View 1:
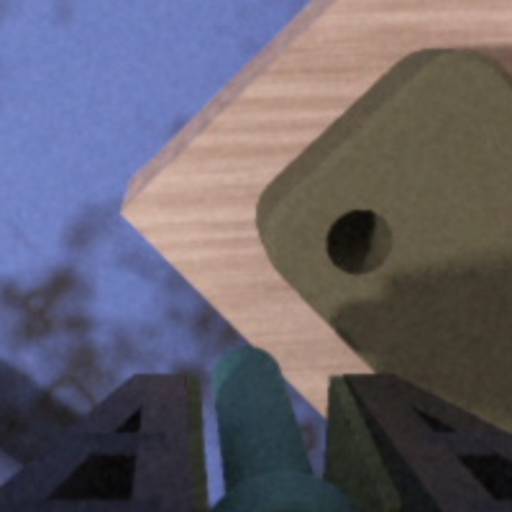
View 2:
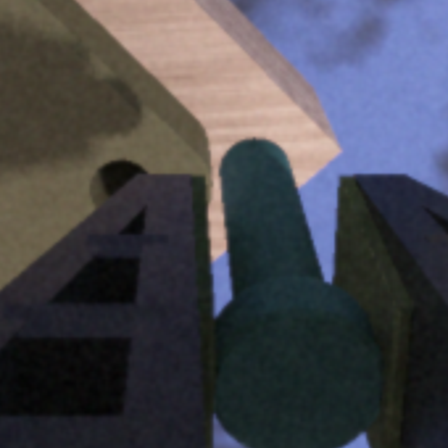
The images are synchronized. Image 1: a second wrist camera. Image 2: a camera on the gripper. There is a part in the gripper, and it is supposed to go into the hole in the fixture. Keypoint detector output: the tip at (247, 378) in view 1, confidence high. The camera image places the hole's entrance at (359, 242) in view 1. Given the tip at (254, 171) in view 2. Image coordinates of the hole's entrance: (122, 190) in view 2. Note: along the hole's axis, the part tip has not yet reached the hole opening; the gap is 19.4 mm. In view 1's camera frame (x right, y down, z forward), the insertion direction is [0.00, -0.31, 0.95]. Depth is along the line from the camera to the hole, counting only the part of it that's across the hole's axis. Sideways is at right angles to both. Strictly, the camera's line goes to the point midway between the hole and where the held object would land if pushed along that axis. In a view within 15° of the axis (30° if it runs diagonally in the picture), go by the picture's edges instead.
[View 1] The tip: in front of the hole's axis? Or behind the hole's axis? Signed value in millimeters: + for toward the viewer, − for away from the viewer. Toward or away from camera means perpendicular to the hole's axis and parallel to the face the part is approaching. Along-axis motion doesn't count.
-3
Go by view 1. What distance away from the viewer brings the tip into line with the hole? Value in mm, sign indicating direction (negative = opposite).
-3
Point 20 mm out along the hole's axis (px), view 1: (396, 284)
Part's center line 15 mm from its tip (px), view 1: (259, 438)
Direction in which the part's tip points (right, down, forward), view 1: [0.00, -0.31, 0.95]
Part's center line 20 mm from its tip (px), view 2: (272, 261)
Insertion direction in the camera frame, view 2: [0.00, -0.34, 0.94]
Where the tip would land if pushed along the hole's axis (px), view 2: (242, 110)
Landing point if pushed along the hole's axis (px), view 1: (235, 324)
